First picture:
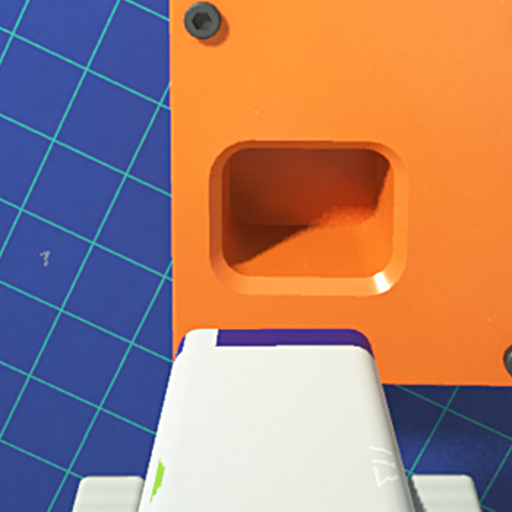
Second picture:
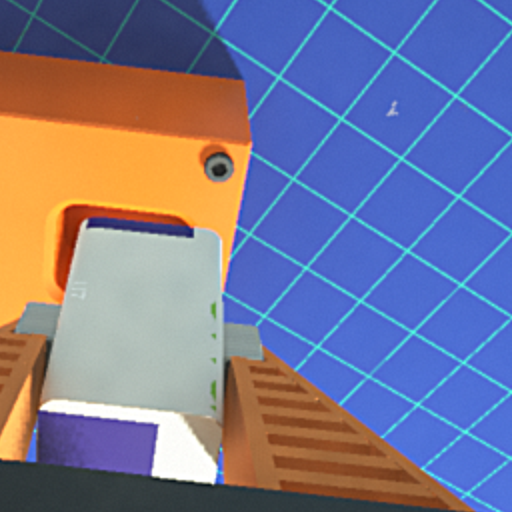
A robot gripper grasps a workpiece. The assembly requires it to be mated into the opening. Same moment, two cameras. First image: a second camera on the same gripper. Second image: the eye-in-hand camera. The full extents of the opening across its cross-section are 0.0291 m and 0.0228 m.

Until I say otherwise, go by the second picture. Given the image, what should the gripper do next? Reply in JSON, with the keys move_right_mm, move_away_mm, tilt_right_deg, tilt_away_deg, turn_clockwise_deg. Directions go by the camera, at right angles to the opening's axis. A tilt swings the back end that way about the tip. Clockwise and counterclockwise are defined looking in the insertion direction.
{"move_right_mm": -5.4, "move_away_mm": 13.4, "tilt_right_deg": 0, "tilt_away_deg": -3, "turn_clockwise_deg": 1}
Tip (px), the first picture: (275, 399)
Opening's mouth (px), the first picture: (308, 218)
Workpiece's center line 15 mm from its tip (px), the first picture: (276, 494)
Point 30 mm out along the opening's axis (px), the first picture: (321, 332)
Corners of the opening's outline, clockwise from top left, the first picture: (220, 151), (397, 153), (394, 285), (220, 282)
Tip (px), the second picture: (147, 267)
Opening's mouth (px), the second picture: (120, 261)
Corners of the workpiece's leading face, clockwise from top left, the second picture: (80, 213), (224, 229), (209, 317), (76, 302)
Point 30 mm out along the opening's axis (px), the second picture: (108, 341)
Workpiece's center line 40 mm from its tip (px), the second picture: (130, 415)
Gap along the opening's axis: 24.1 mm
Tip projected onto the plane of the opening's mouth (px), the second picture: (153, 208)
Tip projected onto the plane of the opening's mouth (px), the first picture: (274, 294)
